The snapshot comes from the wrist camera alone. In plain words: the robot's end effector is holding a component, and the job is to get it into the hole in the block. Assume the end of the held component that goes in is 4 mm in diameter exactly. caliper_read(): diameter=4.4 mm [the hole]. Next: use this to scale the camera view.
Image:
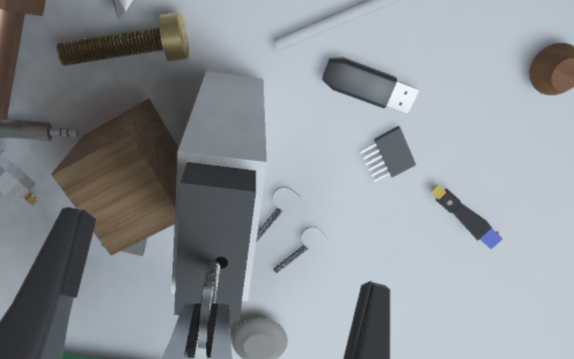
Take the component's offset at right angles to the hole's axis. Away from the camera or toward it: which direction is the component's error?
Away from the camera.
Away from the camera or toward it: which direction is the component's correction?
Toward the camera.
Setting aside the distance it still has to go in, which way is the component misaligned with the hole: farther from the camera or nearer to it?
Farther
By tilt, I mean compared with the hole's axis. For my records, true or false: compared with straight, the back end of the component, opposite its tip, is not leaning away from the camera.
True
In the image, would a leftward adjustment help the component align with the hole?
No
